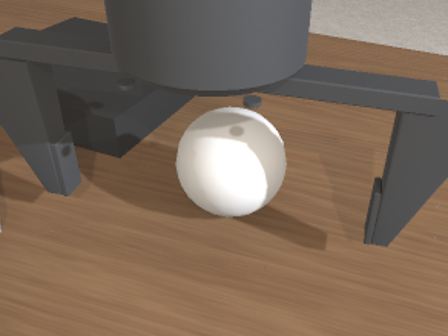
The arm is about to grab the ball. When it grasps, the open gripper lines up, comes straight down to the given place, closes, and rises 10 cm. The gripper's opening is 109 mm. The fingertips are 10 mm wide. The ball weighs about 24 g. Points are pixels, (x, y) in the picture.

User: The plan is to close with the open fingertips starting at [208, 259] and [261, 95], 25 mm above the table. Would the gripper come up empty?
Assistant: No
